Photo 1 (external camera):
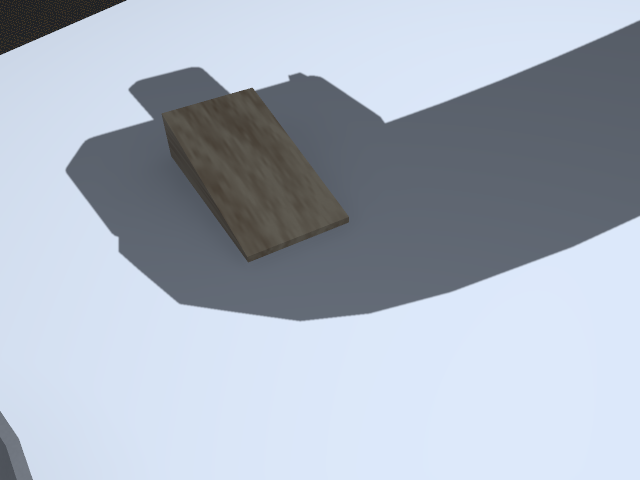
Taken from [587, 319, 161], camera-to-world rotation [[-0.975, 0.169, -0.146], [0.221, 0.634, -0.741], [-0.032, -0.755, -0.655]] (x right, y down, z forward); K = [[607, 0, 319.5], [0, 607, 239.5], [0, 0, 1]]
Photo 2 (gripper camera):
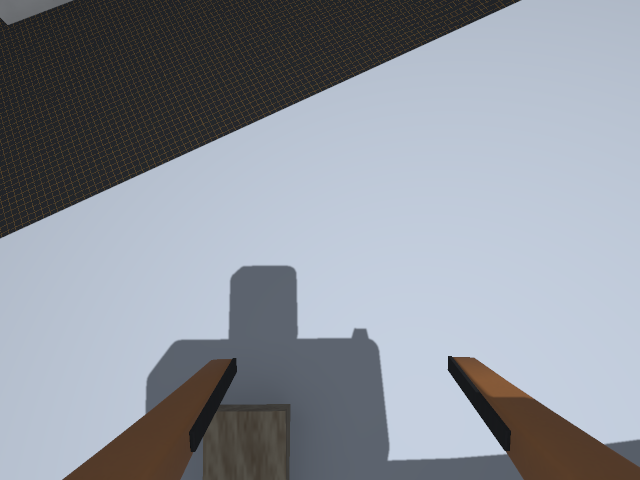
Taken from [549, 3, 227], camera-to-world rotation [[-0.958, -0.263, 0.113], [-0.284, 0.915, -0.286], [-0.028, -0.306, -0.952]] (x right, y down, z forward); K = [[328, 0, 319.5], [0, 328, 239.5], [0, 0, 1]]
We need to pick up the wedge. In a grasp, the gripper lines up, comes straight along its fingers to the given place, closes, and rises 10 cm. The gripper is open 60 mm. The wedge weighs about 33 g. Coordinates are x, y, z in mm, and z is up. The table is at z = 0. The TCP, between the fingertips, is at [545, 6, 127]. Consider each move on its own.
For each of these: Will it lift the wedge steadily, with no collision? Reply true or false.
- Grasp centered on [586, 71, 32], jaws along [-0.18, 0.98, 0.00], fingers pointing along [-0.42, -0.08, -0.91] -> false
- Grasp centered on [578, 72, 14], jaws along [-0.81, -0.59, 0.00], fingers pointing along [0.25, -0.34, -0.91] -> true
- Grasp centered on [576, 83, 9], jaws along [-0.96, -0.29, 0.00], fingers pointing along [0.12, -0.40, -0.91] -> true
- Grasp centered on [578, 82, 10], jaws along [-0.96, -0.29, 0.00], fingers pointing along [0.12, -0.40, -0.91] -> true
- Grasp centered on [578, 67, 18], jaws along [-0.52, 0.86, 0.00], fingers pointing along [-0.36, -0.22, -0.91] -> false
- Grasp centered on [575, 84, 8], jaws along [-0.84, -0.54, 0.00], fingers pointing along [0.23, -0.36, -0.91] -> true
